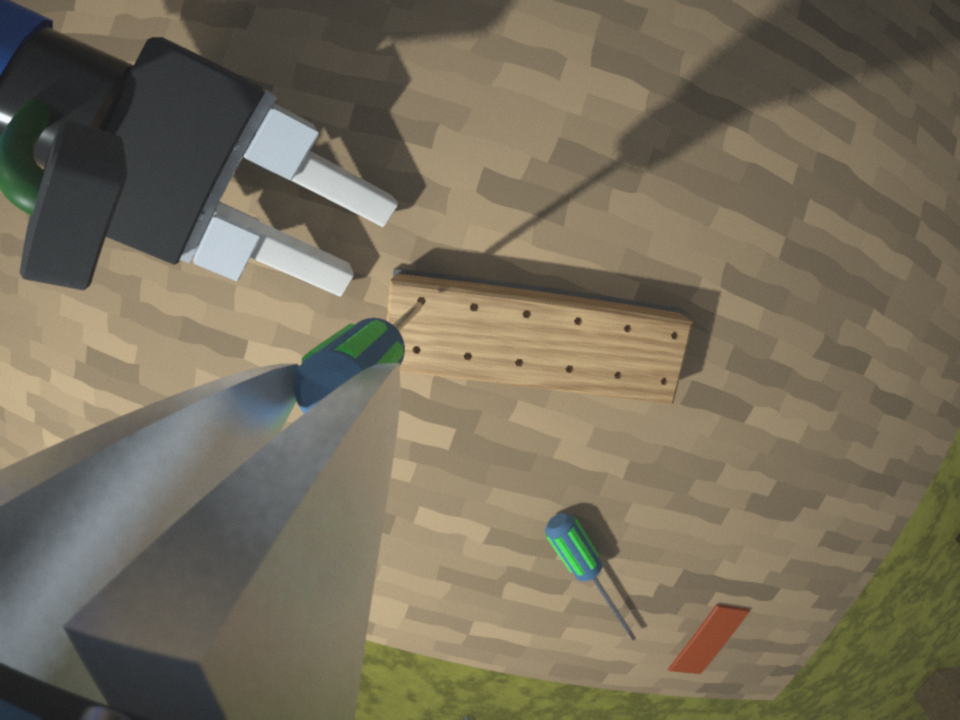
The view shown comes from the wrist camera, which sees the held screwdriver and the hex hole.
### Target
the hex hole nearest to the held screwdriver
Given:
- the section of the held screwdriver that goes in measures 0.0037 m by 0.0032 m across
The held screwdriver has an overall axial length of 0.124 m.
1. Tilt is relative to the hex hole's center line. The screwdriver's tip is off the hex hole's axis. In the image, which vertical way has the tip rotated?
Down
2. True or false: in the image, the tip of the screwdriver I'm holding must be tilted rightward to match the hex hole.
False
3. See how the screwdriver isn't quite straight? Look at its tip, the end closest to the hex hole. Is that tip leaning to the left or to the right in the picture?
Right
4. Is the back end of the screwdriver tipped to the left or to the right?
left
